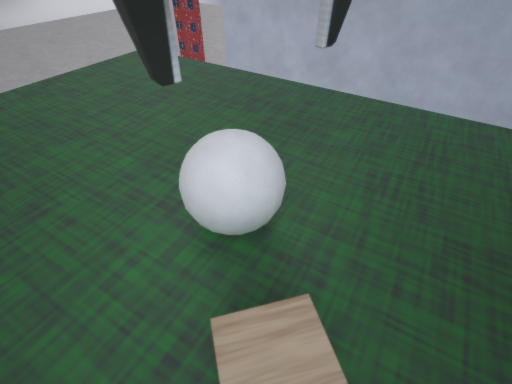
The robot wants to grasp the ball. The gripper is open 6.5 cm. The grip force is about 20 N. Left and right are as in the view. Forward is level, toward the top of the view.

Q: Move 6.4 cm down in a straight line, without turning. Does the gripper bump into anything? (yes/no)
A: no
